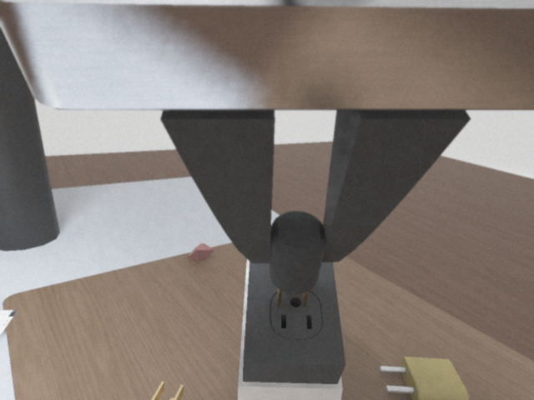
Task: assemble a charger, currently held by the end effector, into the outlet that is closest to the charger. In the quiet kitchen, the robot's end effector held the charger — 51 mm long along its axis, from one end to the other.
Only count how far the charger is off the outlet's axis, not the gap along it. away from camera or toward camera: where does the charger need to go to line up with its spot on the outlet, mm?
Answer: toward camera, 9.0 mm

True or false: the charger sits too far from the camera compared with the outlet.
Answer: True

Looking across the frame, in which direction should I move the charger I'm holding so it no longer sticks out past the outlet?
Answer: To the right.

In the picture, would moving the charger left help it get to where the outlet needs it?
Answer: No

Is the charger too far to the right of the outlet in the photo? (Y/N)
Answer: N
